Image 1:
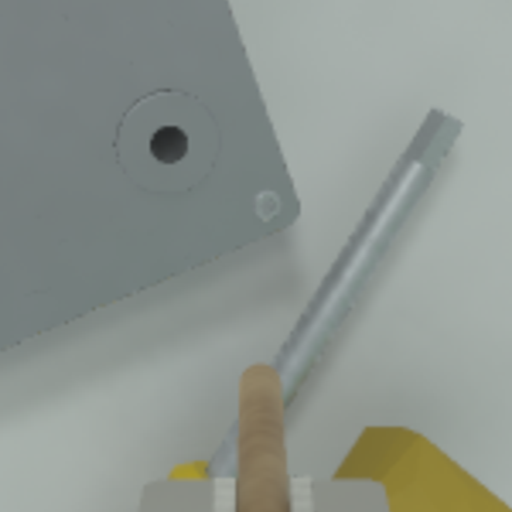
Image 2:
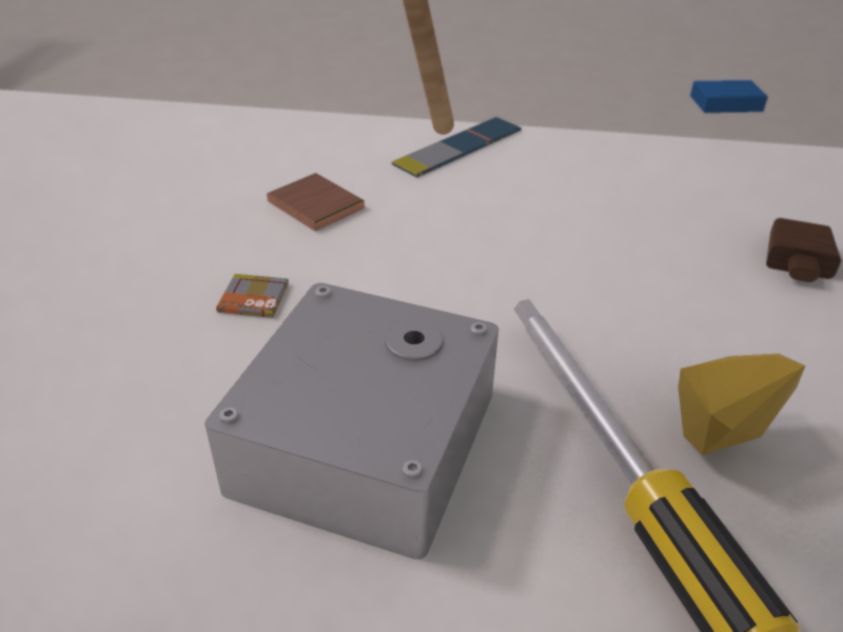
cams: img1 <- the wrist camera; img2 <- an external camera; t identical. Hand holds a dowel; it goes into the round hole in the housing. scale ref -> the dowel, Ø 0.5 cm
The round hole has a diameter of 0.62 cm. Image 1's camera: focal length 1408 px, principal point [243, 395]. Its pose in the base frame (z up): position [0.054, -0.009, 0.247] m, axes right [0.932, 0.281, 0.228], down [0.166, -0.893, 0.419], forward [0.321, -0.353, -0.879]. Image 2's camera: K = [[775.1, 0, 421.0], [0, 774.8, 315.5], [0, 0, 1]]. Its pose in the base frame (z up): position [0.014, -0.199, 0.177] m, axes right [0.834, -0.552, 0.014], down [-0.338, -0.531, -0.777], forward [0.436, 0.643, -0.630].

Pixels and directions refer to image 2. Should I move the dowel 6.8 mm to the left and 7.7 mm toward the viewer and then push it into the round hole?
Not yet. That move goes the wrong way. Swing the dowel's rear end 13° to the right and 7° away from the viewer, pivoting on its leading end. Move the dowel 6.8 mm to the left and 7.7 mm away from the viewer. Then slide it straight in.
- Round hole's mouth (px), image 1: [169, 144]
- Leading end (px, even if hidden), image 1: [260, 378]
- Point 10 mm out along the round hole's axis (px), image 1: [181, 161]
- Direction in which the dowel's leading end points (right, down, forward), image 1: [0.00, -0.33, 0.94]
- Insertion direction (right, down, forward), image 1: [-0.23, -0.42, 0.88]
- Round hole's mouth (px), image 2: [414, 337]
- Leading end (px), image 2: [445, 132]
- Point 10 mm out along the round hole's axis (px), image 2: [414, 310]
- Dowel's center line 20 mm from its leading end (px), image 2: [427, 52]
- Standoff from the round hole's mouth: 68.5 mm
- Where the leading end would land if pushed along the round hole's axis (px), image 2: [437, 355]
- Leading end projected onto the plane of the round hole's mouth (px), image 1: [159, 206]
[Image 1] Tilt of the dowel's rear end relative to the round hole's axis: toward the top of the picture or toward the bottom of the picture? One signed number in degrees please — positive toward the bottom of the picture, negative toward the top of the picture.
-6
